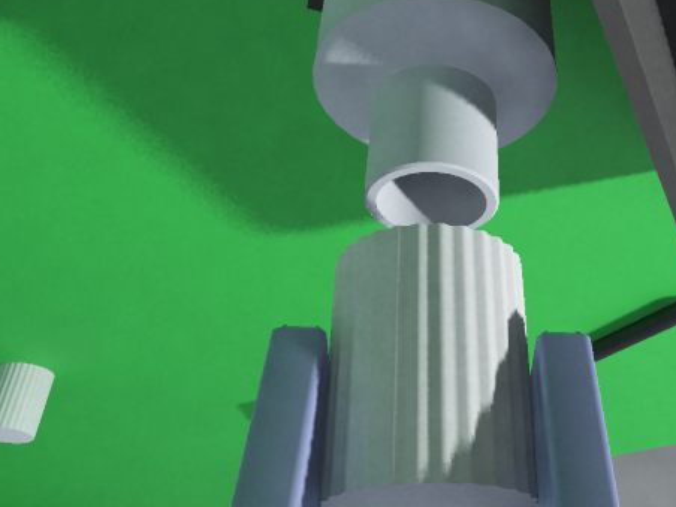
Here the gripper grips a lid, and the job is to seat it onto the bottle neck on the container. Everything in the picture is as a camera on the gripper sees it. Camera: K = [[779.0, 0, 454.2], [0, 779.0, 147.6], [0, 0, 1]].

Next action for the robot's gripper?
It's lined up and straight, so slide it straight on.
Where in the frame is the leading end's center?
[428, 269]
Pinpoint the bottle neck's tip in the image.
[431, 204]
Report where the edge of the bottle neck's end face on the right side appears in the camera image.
[498, 206]
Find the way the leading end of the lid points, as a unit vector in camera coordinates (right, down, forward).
[-0.02, -0.81, 0.59]
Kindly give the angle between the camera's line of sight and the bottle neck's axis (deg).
57 degrees
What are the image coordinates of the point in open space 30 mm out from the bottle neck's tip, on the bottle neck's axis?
[424, 421]
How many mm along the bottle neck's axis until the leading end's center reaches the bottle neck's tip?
10.2 mm
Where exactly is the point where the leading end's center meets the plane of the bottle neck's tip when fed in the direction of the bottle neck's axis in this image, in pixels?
[430, 204]
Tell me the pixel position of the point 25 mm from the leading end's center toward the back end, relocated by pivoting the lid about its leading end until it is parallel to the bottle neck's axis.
[422, 468]
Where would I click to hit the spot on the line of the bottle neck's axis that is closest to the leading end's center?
[429, 269]
